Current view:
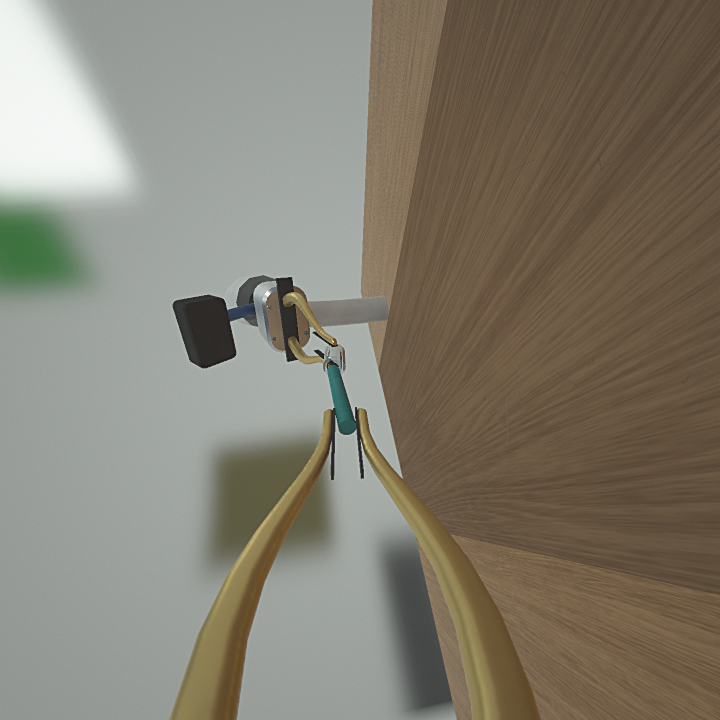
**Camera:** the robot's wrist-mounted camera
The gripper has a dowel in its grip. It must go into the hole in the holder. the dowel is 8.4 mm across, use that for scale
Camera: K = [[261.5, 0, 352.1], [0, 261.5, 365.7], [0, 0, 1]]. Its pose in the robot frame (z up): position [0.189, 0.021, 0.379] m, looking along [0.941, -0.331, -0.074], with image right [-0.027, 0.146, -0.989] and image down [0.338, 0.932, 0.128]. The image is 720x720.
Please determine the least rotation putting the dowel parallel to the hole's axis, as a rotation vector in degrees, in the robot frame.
[5, 5, -1]
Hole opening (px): (334, 366)
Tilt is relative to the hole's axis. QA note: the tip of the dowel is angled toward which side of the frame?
Left
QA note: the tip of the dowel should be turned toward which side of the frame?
Right
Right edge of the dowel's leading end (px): (339, 370)
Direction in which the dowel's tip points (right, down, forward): [-0.17, -0.39, 0.90]
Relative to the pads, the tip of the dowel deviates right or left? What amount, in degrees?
7.1 deg left
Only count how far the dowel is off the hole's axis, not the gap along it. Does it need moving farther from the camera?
No.
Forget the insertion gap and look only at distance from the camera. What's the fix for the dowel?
Move it toward the camera.
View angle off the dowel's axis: 24.9 deg
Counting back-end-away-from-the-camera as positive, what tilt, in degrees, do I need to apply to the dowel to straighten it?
1.8 degrees
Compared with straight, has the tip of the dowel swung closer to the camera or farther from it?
farther
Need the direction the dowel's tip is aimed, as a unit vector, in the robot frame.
[0.72, -0.69, 0.05]
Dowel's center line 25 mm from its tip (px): (337, 388)
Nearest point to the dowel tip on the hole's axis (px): (334, 368)
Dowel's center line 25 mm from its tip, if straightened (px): (332, 389)
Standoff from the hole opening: 2.9 mm
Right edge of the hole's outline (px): (341, 367)
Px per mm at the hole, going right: 1.5
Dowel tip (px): (333, 370)
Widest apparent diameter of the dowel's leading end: 12 px
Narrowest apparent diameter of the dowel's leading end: 11 px
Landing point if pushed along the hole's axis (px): (333, 368)
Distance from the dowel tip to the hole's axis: 1.7 mm
